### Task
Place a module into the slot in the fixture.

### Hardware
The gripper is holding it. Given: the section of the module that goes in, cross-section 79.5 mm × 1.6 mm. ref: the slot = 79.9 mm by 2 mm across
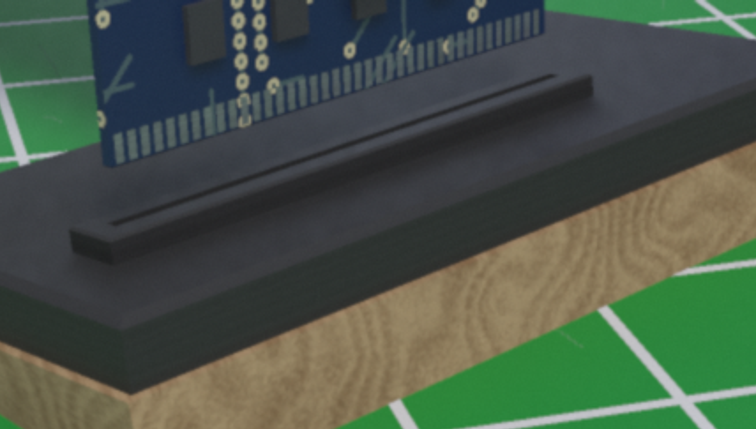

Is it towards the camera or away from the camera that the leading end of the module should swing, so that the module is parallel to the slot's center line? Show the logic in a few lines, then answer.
Leading end at [345, 94]
10 mm back along its center line: [341, 19]
If it were straight, that would be at [337, 19]
The difference has a component of 0.5 px towards the camera
At about 1.68 px/mm, that's 0.5 / 1.68 = 0.3 mm
Its back end leans asin(0.3 / 10) = 2° that way, so its leading end points away from the camera
So: towards
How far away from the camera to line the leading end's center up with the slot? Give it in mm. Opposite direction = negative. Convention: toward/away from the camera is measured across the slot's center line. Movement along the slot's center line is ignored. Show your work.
Leading end at [345, 94], slot at [353, 143]
Gap along the axis ≈ 7.2 mm
Pushed straight in, it lands at [350, 146]
Its miss has a component of 3.1 px towards the camera
Scale that way ≈ 2.07 px/mm
Offset = 3.1 / 2.07 = 1.5 mm
So: 1.5
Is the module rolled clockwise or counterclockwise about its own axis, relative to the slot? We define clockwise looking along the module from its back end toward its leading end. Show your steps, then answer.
Across its leading end, its midline runs from [118, 164] to [532, 36]
Matched to the slot, that would run from [110, 161] to [541, 37]
So it's rolled about 3° counterclockwise
So: counterclockwise
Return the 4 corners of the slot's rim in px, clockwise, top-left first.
[116, 220], [543, 76], [553, 77], [125, 223]
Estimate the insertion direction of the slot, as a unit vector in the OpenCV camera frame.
[0.08, 0.91, 0.41]
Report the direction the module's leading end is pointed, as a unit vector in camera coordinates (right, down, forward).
[0.03, 0.90, 0.44]
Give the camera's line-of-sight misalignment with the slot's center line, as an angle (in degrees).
74°
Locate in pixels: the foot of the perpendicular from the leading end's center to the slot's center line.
[348, 90]
